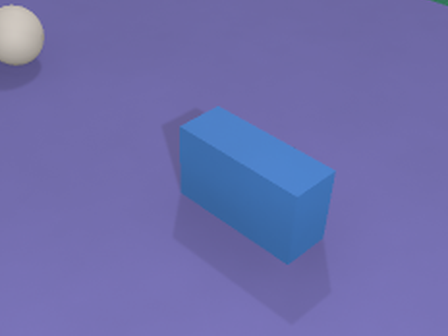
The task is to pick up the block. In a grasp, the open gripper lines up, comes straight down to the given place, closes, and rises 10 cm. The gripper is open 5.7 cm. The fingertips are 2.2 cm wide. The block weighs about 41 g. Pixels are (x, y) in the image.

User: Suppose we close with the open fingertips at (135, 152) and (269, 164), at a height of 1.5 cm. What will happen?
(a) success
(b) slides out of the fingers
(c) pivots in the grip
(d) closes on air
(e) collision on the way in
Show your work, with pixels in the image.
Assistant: Way in: a finger hits the block at (272, 137).
Answer: e
